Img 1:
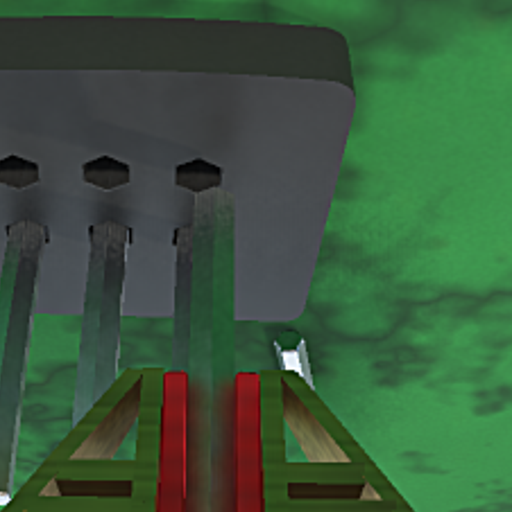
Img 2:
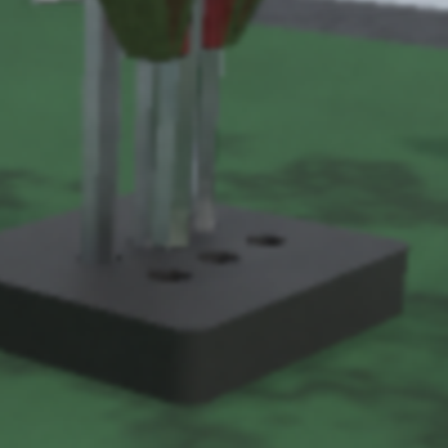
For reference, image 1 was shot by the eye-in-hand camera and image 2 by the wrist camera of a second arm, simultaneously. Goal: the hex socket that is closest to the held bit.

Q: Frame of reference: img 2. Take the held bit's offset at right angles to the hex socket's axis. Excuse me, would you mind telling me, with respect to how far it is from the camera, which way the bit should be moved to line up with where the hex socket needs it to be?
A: Farther from the camera
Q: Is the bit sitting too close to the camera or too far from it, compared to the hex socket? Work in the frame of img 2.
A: Too close
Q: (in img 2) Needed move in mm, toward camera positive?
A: -2 mm
